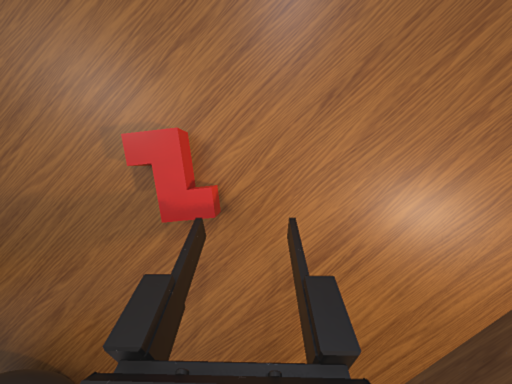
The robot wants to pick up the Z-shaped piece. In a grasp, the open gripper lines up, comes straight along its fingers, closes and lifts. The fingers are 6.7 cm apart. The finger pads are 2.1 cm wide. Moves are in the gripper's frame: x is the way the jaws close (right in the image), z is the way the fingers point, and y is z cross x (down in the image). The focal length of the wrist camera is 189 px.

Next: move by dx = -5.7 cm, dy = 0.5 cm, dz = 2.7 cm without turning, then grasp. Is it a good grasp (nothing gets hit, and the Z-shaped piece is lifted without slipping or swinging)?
Yes

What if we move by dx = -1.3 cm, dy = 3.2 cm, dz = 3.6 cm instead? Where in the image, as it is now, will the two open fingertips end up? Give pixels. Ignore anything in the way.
[205, 225] and [268, 225]

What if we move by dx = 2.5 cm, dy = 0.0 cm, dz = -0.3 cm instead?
[235, 228] and [319, 228]

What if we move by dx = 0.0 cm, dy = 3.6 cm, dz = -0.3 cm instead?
[210, 257] and [285, 258]
